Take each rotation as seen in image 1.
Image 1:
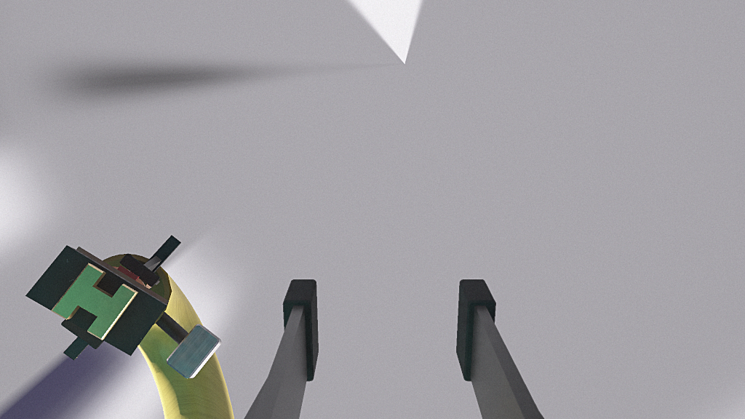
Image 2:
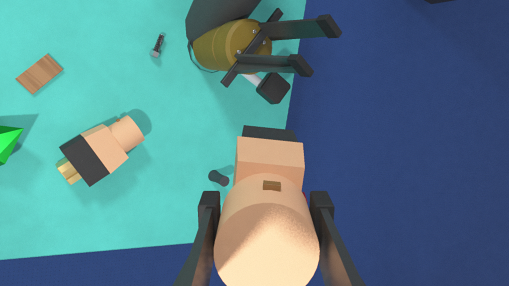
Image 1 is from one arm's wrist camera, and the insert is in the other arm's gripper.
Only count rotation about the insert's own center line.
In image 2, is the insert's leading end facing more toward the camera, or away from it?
away
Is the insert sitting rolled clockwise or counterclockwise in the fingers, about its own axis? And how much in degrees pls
counterclockwise, 6 degrees
